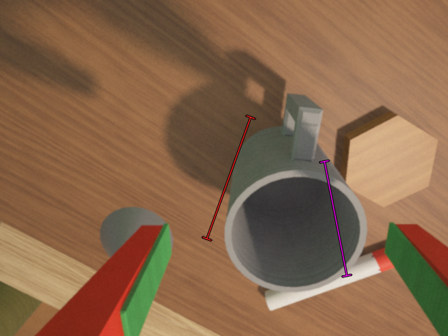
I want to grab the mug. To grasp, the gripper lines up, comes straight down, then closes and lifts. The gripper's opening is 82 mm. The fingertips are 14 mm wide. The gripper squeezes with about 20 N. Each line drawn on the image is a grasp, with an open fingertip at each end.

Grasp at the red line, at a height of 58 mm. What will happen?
It slips out as the fingers close.
